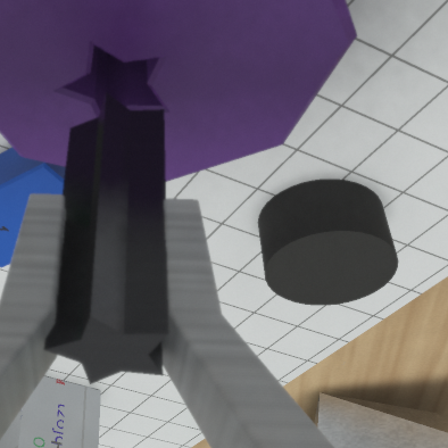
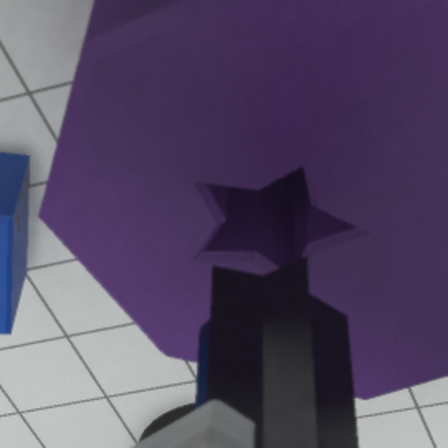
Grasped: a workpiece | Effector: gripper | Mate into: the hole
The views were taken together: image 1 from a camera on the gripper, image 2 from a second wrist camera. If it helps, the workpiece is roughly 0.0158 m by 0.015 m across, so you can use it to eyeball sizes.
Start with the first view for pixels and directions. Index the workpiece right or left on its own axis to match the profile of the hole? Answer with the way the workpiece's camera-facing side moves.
Left
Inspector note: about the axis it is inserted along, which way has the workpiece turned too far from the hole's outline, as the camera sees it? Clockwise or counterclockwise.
clockwise
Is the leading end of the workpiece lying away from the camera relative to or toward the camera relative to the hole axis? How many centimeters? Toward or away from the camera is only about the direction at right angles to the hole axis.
Away, 0.12 cm
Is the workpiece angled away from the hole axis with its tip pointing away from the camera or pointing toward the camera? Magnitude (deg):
Away, 3 degrees
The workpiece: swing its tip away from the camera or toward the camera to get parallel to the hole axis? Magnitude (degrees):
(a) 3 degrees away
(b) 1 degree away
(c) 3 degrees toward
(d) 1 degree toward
c
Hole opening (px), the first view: (116, 87)
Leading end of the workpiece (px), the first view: (121, 130)
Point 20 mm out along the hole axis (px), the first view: (113, 176)
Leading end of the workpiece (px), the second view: (269, 305)
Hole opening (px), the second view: (271, 227)
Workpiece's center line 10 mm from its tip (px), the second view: (270, 392)
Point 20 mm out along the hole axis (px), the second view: (269, 396)
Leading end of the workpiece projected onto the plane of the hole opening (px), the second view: (270, 237)
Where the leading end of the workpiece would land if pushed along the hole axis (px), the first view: (122, 93)
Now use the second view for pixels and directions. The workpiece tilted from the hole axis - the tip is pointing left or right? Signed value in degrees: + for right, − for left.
-1
